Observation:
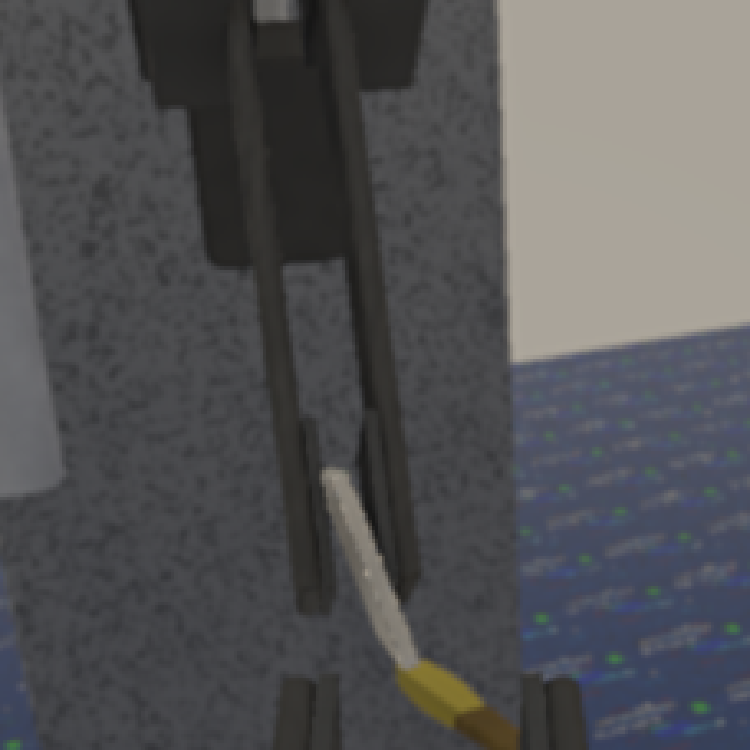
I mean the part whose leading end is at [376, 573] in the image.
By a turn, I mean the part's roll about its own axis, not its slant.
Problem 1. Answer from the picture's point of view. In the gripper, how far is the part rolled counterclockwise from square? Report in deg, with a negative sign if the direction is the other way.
+15
